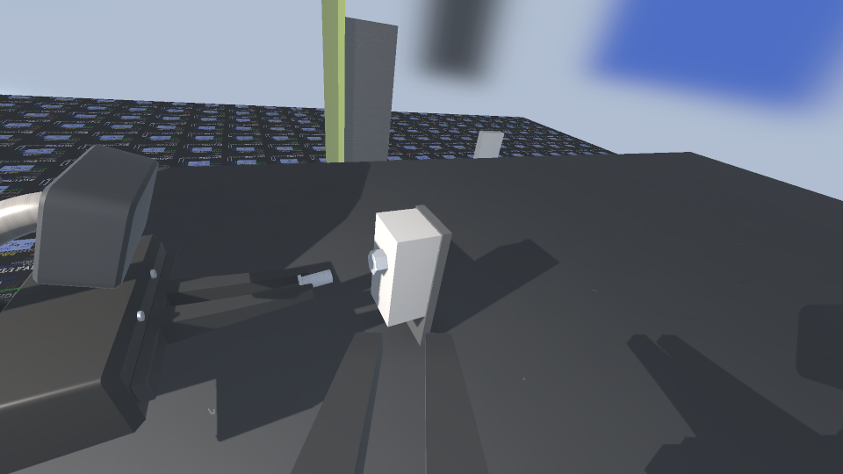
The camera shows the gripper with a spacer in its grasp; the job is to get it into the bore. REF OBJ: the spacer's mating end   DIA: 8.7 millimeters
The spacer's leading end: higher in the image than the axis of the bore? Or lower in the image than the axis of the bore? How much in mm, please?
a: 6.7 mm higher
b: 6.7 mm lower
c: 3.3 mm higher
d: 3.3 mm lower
d
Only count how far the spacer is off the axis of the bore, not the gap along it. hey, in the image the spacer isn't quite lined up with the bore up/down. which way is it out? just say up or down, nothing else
down
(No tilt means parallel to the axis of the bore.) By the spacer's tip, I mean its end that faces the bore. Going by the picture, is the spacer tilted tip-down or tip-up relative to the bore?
tip-up
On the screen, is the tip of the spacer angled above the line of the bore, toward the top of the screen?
Yes
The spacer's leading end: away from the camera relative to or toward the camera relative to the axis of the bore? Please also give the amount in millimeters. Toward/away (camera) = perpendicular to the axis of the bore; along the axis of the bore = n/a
Hard to tell from this view: somewhere between 3.0 mm toward and 7.0 mm away. I'd look again from closer, or from another side.
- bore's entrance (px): [371, 263]
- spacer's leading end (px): [331, 275]
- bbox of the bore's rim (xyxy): [369, 256, 373, 269]
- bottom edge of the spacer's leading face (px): [332, 281]
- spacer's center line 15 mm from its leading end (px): [308, 282]
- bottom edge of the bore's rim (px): [372, 269]
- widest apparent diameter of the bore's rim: 13 px
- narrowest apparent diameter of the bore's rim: 4 px
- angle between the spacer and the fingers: 5°
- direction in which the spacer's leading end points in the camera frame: [0.88, -0.23, 0.41]
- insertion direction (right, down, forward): [0.89, -0.14, 0.44]
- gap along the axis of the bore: 28.1 mm
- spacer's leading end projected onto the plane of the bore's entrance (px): [371, 267]
